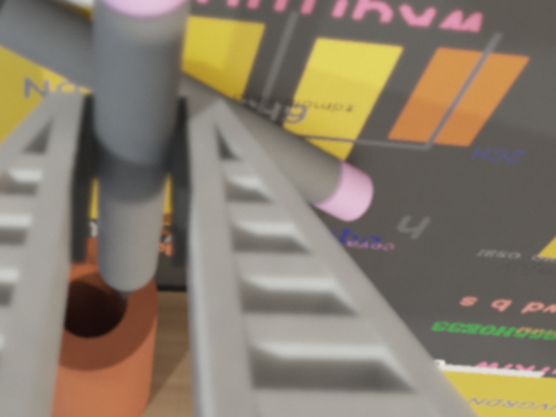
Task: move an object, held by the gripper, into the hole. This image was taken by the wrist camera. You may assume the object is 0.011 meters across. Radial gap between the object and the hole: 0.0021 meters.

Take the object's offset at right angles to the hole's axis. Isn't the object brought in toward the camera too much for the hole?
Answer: Yes
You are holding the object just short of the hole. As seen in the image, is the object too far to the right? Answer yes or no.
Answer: Yes
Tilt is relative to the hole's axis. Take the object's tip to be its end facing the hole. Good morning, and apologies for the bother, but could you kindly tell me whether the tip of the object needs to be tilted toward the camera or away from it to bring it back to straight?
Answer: Toward
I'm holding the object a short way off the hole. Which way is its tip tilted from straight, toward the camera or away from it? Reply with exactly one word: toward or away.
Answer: away
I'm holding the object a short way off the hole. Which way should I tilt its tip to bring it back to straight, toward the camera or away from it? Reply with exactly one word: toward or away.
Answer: toward
